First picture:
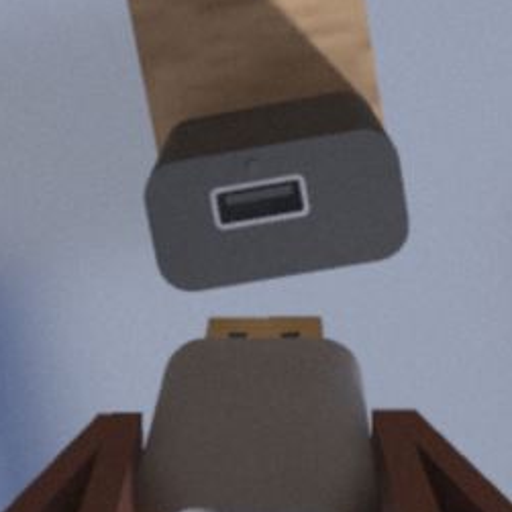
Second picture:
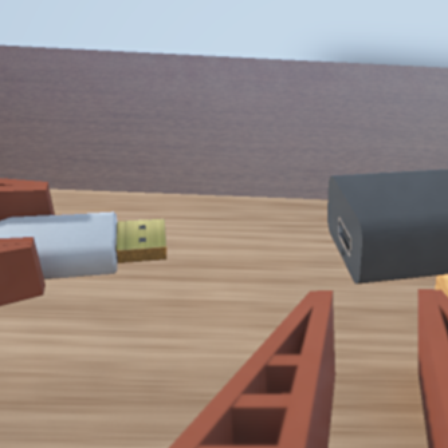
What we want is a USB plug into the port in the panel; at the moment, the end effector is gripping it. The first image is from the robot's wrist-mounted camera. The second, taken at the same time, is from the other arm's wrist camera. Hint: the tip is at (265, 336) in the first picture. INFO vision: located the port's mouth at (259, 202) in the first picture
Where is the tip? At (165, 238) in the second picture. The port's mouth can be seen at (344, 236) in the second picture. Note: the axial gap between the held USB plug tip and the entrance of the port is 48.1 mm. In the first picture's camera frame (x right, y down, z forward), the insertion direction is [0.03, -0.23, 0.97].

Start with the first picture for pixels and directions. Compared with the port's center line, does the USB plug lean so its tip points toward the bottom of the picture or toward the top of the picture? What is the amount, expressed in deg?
2° up
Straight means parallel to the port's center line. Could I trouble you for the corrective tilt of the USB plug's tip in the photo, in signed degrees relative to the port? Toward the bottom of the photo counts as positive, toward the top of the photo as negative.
+2°
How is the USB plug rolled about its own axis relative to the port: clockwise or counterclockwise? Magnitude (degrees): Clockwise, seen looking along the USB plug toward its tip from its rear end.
9° clockwise
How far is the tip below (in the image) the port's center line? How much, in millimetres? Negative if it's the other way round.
+3.6
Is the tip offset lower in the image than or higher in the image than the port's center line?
lower
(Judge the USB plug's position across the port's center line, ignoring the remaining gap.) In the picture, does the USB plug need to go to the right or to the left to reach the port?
It needs to go to the left.
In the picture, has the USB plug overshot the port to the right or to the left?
It has overshot to the right.
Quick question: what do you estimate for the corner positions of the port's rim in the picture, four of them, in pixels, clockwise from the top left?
(214, 193), (299, 178), (304, 210), (220, 225)
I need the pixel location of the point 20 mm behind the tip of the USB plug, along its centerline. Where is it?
(260, 416)
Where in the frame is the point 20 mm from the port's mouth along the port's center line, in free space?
(259, 236)
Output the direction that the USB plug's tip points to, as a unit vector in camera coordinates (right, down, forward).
[0.06, -0.26, 0.96]
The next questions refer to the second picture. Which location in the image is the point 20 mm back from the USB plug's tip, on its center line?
(82, 244)
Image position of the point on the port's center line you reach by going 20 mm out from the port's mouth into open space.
(273, 242)
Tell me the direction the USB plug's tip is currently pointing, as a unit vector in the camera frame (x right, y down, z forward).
[0.95, -0.04, 0.31]
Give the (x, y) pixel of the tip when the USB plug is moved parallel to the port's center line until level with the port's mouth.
(345, 224)
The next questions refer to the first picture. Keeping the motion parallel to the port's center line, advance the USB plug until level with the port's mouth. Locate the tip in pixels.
(264, 226)
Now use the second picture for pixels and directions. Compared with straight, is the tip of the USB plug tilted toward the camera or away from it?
The tip is tilted 2° away from the camera.
